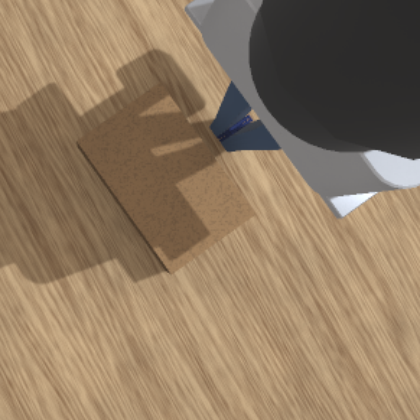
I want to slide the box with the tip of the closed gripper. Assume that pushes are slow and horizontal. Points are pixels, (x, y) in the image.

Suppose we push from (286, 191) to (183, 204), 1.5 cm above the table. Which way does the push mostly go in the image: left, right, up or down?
left

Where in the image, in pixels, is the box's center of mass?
(162, 179)

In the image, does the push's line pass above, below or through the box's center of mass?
Below it

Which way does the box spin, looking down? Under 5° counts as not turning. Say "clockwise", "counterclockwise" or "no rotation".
clockwise
